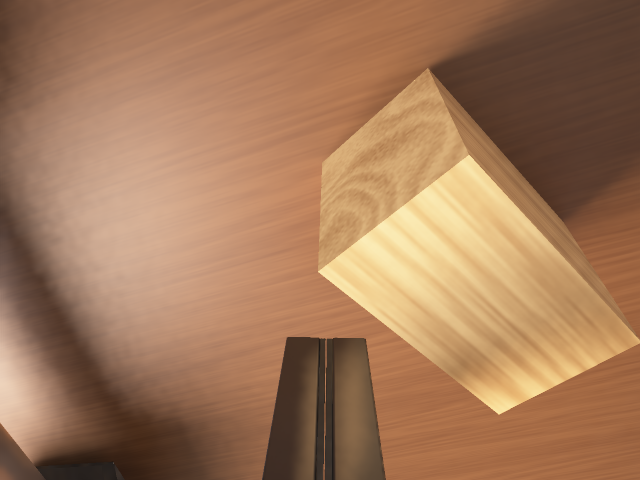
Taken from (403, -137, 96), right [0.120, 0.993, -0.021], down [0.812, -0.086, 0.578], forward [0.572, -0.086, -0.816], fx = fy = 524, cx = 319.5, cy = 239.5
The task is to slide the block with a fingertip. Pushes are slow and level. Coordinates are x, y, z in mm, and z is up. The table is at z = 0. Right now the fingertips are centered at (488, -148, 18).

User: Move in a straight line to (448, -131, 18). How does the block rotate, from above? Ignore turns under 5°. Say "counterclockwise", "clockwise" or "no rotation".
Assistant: clockwise

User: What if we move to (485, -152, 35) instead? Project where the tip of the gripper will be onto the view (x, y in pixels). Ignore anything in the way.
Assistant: (300, 414)

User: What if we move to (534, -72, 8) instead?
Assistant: (624, 423)
